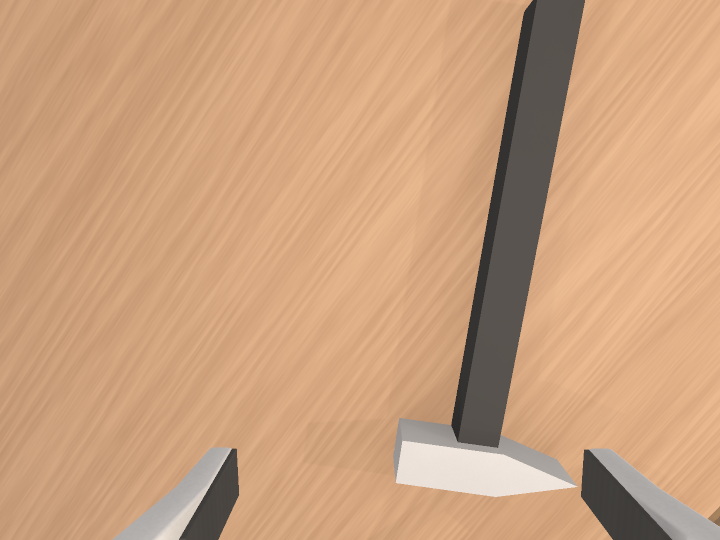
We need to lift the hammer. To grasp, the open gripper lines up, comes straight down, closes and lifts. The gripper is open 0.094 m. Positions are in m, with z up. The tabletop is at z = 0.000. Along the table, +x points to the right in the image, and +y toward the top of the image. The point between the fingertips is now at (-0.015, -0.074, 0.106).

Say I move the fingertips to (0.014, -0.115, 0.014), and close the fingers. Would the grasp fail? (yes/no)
no

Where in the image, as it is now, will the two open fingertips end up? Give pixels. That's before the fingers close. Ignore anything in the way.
(355, 434) and (542, 434)

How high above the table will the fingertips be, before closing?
0.014 m
